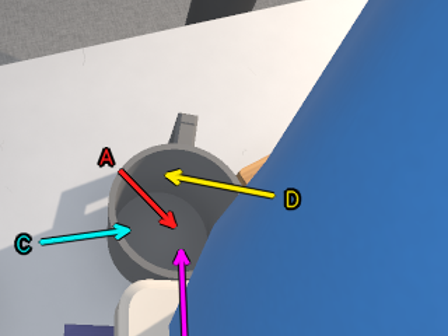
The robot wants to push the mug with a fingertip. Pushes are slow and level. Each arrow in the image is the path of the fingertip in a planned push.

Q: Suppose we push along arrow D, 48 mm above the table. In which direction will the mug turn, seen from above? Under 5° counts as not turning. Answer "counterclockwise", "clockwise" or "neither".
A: counterclockwise
